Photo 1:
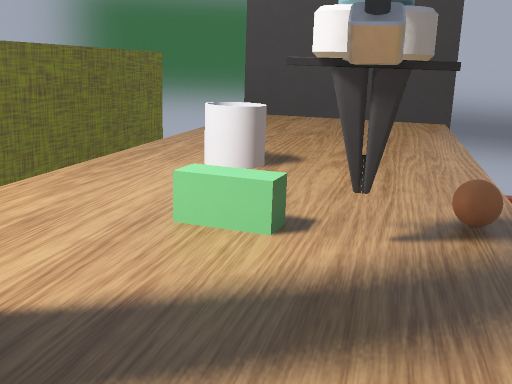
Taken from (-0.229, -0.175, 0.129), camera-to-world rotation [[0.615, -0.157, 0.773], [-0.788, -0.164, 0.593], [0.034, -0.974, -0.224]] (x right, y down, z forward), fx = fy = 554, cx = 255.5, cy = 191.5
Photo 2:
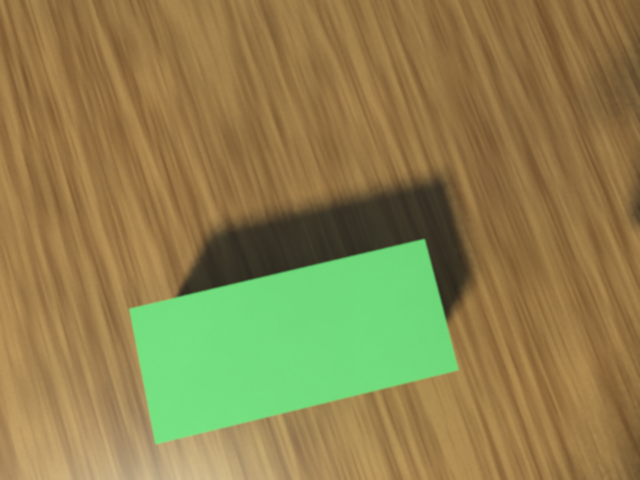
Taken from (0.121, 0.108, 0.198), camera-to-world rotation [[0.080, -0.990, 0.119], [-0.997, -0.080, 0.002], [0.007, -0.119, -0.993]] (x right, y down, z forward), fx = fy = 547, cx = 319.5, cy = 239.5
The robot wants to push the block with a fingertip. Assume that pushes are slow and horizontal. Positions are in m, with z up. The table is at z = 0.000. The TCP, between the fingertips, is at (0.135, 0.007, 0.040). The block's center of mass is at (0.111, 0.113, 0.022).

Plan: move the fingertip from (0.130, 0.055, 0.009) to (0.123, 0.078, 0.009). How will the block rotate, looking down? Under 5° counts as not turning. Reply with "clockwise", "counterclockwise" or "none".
none
